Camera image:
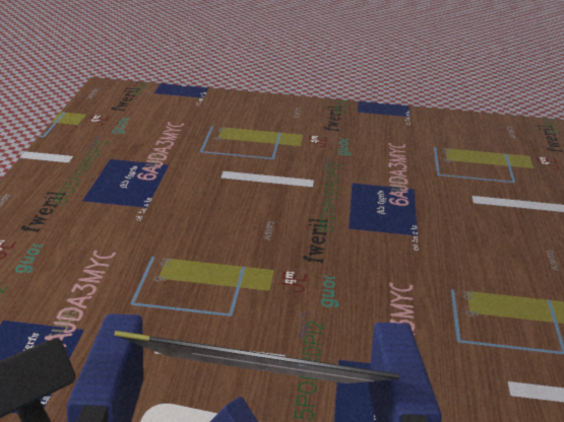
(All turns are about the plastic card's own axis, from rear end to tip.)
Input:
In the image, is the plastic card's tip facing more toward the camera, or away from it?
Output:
away
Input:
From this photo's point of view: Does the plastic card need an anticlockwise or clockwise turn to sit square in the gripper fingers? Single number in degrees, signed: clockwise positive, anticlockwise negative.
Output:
-7
